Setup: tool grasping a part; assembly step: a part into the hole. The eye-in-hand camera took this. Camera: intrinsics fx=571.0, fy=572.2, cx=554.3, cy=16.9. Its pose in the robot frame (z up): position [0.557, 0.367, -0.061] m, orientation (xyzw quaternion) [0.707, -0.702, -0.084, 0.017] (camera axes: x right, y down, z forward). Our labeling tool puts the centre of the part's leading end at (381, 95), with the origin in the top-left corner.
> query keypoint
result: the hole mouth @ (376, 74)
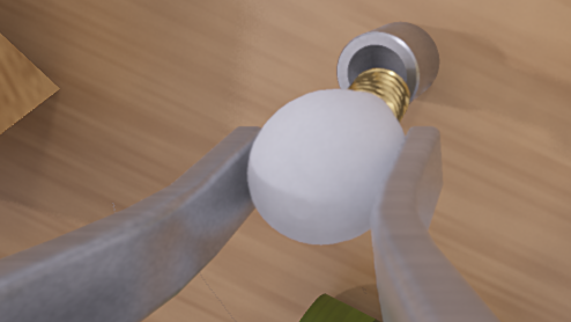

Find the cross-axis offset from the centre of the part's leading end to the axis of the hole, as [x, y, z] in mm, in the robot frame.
[3.2, 2.2, 0.0]

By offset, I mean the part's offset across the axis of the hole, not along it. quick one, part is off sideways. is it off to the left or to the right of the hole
to the right

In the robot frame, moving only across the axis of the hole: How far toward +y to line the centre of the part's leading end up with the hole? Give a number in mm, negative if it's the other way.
2

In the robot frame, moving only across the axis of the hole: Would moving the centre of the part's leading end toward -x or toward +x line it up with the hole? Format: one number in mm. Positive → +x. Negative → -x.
3

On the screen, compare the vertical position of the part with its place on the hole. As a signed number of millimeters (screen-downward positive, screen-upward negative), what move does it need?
-3 mm

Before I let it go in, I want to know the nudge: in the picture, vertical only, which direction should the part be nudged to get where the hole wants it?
Up

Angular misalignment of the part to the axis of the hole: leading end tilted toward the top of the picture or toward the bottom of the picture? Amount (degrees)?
Up, 8°

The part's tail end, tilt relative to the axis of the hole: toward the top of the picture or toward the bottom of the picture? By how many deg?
Down, 8°

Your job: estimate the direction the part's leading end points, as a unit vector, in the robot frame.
[0.14, 0.09, -0.99]

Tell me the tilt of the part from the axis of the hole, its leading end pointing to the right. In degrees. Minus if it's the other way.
-5

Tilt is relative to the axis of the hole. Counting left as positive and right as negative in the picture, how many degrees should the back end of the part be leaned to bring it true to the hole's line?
5°

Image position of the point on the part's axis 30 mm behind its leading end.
(322, 178)

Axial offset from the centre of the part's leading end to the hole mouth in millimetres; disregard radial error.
3 mm

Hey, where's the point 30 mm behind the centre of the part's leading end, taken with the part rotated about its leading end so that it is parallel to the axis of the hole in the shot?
(300, 151)

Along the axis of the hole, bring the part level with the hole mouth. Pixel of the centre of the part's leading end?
(388, 90)
